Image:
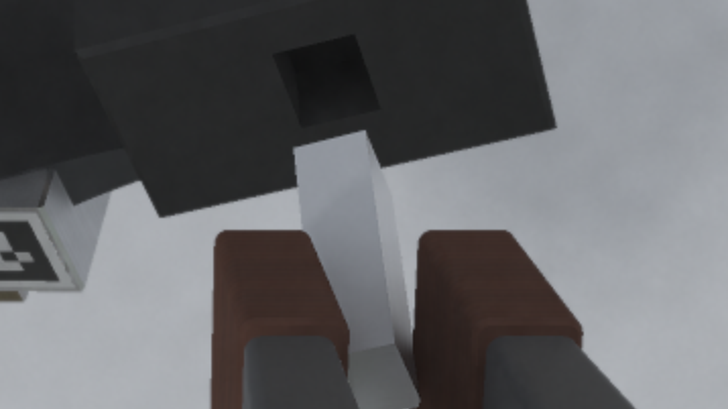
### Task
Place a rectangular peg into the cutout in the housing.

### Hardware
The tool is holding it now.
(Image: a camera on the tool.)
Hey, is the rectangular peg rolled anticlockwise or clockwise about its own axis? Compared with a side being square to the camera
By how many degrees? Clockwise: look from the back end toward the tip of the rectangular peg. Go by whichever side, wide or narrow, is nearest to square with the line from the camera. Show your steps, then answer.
Across its tip, its midline runs from (308,180) to (378,163)
Square to the camera, that would run from (307,176) to (379,167)
So it's rolled about 11° anticlockwise
Answer: Anticlockwise, 11 degrees
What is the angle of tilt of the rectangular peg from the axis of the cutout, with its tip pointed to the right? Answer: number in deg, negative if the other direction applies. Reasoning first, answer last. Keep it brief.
Tip at (343,172)
20 mm back along its center line: (364,336)
If it were straight, that would be at (364,336)
The difference has a component of 0.3 px to the left
At about 11.03 px/mm, that's 0.3 / 11.03 = 0.0 mm
Its back end leans asin(0.0 / 20) = 0° that way
Answer: 0
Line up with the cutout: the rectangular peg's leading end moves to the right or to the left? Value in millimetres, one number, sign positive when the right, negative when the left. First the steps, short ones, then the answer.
Tip at (343,172), cutout at (327,82)
Gap along the axis ≈ 10.7 mm
Pushed straight in, it lands at (333,93)
Its miss has a component of 4.5 px to the right
Scale that way ≈ 9.86 px/mm
Offset = 4.5 / 9.86 = 0.5 mm
Answer: -0.5
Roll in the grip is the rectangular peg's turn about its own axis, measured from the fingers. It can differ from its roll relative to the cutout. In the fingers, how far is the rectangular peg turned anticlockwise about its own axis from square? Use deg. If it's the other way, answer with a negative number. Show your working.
Across its tip, its midline runs from (308,180) to (378,163)
Square in the fingers, that would run from (307,171) to (379,172)
So it's rolled about 22° anticlockwise
Answer: 22
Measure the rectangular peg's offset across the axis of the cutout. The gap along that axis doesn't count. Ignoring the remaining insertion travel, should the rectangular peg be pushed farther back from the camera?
No.
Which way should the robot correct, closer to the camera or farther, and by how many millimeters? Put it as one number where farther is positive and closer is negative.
-1.8 mm
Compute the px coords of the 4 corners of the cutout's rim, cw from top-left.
(271,54), (354,33), (381,109), (301,128)
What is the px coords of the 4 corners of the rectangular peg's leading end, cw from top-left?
(293,148), (365,130), (391,195), (322,211)
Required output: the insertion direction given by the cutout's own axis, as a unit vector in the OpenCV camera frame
[0.01, -0.73, 0.68]
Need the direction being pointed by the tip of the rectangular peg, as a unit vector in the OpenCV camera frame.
[0.01, -0.73, 0.68]
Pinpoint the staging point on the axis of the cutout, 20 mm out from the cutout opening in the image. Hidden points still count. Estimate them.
(346,234)
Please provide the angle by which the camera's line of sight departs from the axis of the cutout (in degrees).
47 degrees
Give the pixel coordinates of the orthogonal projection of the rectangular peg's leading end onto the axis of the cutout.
(337,160)
